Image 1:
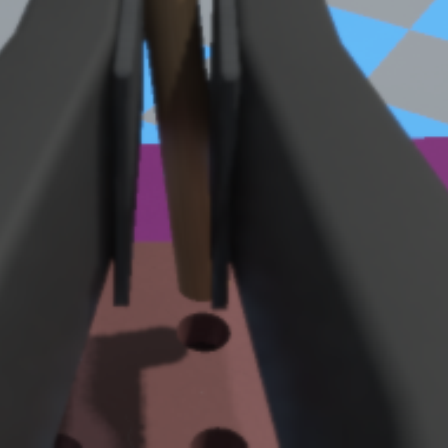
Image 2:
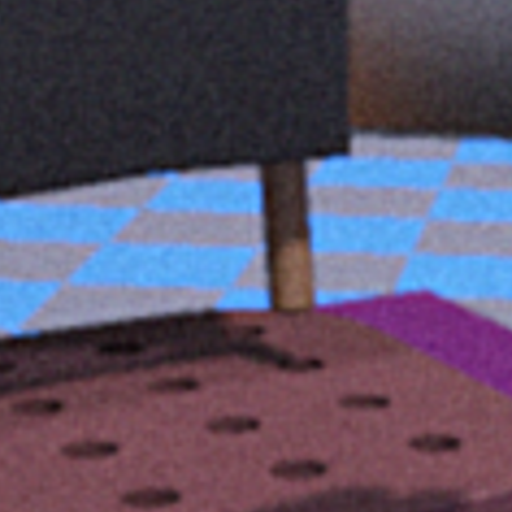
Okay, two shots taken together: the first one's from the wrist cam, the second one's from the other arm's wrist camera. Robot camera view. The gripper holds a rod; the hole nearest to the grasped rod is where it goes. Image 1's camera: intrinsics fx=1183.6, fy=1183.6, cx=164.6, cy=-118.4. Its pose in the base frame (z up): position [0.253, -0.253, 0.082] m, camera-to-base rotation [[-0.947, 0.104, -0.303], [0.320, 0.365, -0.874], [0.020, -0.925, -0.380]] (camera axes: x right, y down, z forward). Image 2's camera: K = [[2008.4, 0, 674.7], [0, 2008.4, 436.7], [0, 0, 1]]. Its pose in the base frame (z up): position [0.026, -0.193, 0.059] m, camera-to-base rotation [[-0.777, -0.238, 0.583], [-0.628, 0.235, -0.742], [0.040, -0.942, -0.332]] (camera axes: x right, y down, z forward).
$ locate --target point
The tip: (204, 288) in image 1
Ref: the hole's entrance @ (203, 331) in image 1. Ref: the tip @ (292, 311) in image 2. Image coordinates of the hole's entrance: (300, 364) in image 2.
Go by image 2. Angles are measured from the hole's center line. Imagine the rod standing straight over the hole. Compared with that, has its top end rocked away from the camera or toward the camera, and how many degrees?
Away from the camera, 7 degrees.
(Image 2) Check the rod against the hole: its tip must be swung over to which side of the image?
Left
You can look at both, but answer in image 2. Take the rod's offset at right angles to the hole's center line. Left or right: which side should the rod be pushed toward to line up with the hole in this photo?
right
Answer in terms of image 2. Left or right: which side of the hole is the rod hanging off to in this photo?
left
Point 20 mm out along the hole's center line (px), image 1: (209, 189)
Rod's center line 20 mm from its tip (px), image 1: (186, 140)
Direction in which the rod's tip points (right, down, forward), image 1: [0.11, 0.92, 0.37]
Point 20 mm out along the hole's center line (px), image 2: (297, 209)
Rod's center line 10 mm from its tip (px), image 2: (287, 231)
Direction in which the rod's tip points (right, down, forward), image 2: [0.03, 0.97, 0.23]
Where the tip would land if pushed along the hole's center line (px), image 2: (294, 365)
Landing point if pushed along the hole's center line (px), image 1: (202, 337)
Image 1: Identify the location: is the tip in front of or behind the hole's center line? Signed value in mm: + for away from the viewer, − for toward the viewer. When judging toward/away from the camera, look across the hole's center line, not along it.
-0.9
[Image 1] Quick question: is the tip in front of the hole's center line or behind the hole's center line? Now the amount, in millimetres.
0.9 mm in front
